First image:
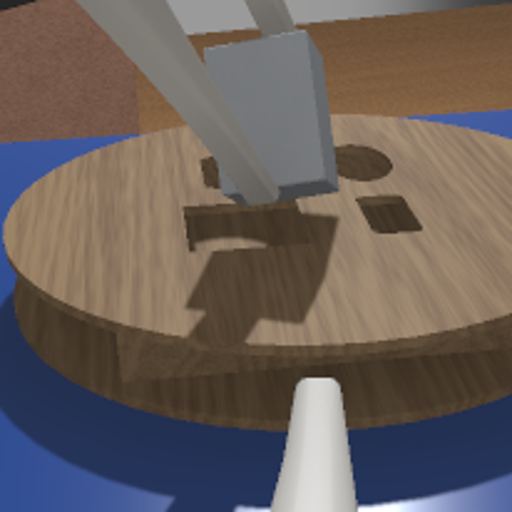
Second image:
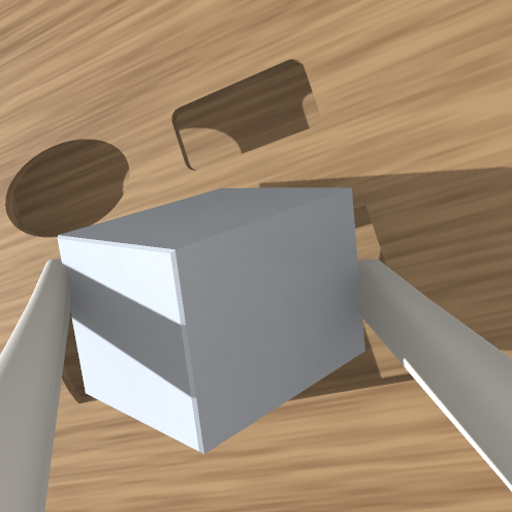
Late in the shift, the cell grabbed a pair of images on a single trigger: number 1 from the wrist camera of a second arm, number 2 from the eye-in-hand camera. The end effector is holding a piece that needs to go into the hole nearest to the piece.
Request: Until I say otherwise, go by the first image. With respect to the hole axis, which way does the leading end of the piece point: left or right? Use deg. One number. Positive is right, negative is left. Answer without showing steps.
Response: 5
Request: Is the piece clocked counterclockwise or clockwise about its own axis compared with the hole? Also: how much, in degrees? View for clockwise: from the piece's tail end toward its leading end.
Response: 16 degrees clockwise
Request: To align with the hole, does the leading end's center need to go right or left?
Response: left
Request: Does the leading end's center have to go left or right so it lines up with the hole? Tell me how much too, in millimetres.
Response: 9.7 mm left
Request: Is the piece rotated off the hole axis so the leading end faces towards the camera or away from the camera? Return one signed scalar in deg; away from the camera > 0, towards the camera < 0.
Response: -29
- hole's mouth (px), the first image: (245, 224)
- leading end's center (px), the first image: (282, 193)
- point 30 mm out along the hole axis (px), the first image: (239, 107)
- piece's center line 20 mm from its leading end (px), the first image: (272, 114)
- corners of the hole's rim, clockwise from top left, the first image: (182, 206), (295, 198), (313, 243), (189, 252)
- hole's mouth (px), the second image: (305, 311)
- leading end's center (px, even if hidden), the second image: (289, 262)
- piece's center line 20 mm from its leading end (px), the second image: (204, 298)
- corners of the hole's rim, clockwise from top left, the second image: (202, 254), (365, 205), (425, 378), (251, 407)
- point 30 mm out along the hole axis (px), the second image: (271, 353)
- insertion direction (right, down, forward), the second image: [0.45, -0.06, 0.89]
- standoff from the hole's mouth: 7.9 mm
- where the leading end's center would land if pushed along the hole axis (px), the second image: (296, 257)
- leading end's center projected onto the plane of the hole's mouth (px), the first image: (283, 223)
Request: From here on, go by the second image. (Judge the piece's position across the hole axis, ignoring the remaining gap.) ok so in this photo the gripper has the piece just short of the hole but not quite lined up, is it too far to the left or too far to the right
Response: too far to the left
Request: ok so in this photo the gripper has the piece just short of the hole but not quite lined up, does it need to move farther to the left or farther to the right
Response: farther to the right
